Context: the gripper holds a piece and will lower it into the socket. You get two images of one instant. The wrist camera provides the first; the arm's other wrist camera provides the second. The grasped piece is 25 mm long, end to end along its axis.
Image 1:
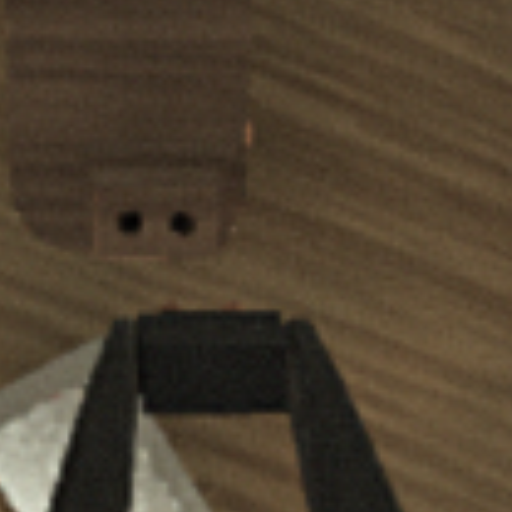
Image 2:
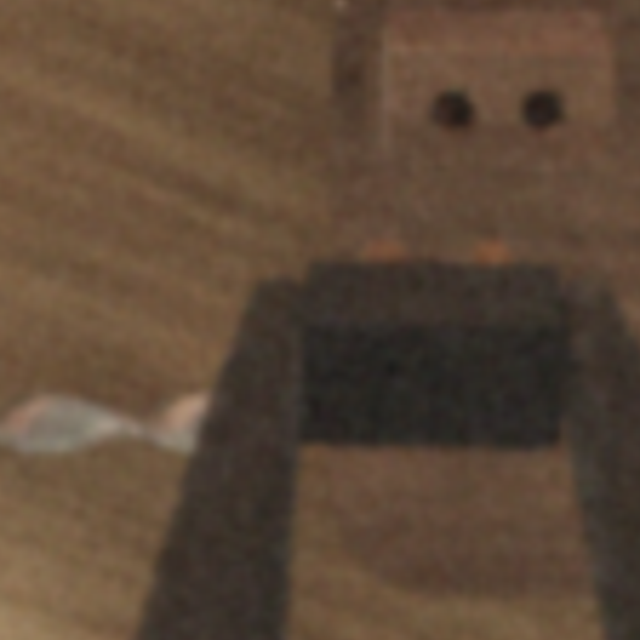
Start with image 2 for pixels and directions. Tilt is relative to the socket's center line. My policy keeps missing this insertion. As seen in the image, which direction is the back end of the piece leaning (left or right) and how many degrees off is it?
Left, 2.7 degrees
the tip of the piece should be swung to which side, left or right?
left
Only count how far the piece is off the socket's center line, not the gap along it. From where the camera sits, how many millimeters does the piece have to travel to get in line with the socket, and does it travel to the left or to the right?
6.3 mm, to the right
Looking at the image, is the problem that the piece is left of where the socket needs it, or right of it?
It's left of it.
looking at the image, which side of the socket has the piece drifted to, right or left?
left
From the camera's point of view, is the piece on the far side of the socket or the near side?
The near side
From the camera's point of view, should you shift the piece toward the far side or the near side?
The far side
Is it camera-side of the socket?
Yes.
